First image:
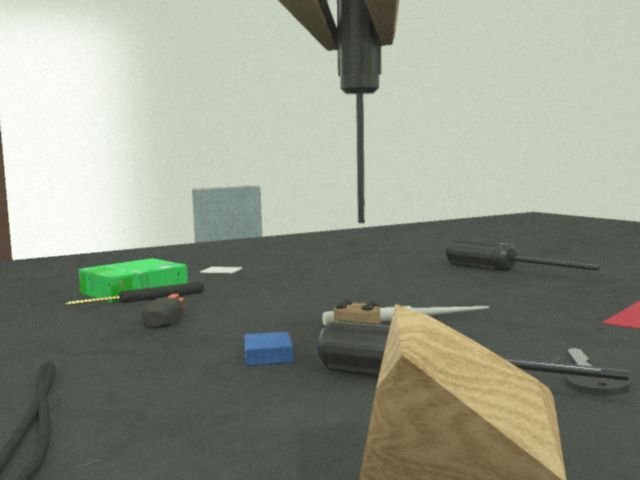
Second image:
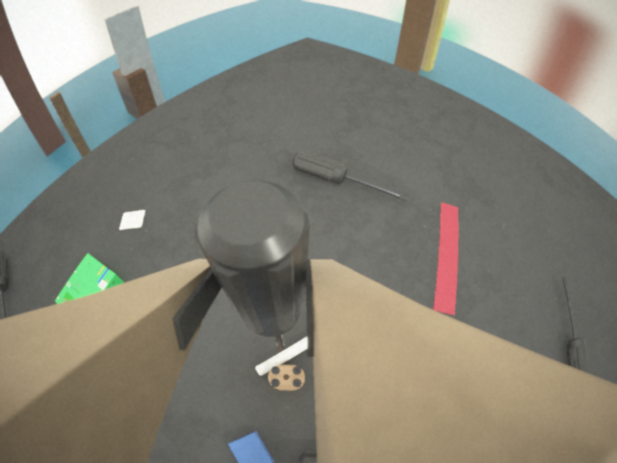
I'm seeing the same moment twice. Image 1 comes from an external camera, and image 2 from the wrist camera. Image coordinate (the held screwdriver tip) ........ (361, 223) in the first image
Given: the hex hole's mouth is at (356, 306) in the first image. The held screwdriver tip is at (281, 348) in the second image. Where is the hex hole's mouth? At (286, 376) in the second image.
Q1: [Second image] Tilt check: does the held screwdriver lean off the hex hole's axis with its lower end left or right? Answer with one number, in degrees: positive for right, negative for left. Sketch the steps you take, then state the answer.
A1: Lower end at (281, 348)
50 mm back along its center line: (275, 325)
If it were straight, that would be at (273, 324)
The difference has a component of 1.7 px right
At about 2.33 px/mm, that's 1.7 / 2.33 = 0.7 mm
Its tail end leans asin(0.7 / 50) = 1° that way, so its lower end points left
So: -1

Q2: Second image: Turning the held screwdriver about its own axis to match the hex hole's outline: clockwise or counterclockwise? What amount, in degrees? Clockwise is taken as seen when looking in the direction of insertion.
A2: Hard to tell from this view: probably between 34° clockwise and 7° counterclockwise. A closer look or another angle would help.

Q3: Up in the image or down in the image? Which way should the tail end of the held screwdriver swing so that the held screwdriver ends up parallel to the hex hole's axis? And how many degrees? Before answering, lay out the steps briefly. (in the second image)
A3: Lower end at (281, 348)
50 mm back along its center line: (275, 325)
If it were straight, that would be at (273, 324)
The difference has a component of 1.1 px down in the image
At about 2.22 px/mm, that's 1.1 / 2.22 = 0.5 mm
Its tail end leans asin(0.5 / 50) = 1° that way, so its lower end points up in the image
So: up, 1°

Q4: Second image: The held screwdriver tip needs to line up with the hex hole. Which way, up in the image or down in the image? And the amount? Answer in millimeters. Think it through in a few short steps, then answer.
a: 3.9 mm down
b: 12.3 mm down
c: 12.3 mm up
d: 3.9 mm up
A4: Lower end at (281, 348), hex hole at (286, 376)
Gap along the axis ≈ 45.0 mm
Pushed straight in, it lands at (285, 360)
Its miss has a component of 16.4 px up in the image
Scale that way ≈ 1.33 px/mm
Offset = 16.4 / 1.33 = 12.3 mm
So: b
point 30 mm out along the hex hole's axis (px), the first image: (355, 253)
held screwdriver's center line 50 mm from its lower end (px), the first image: (360, 133)
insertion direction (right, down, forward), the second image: [-0.02, 0.56, 0.83]
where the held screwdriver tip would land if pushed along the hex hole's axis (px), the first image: (362, 301)

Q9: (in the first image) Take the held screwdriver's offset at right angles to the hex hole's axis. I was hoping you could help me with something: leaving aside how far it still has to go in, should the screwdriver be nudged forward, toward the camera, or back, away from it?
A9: forward

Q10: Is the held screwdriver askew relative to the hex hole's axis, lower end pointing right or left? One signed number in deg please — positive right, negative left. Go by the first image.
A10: -1

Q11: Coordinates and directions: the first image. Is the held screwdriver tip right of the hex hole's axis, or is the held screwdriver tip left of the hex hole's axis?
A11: right
